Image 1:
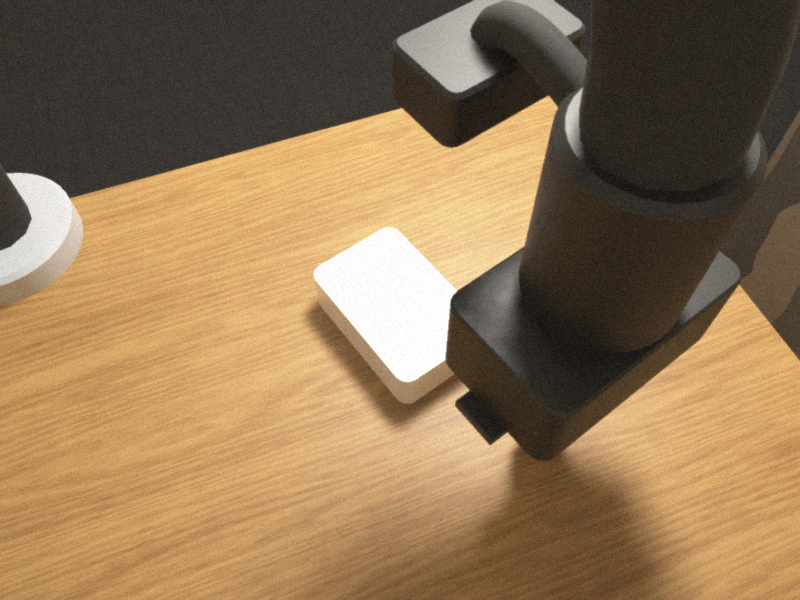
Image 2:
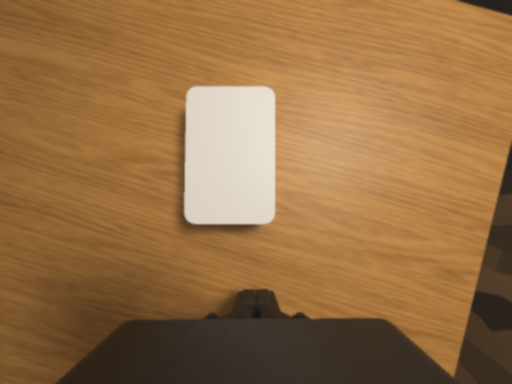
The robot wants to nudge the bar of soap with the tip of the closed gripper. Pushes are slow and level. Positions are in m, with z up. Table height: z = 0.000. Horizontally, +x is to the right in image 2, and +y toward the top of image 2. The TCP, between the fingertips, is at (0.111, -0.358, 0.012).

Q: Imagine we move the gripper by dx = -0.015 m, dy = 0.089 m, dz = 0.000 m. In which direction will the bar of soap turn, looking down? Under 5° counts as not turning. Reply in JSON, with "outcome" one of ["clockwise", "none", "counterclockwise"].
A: {"outcome": "none"}
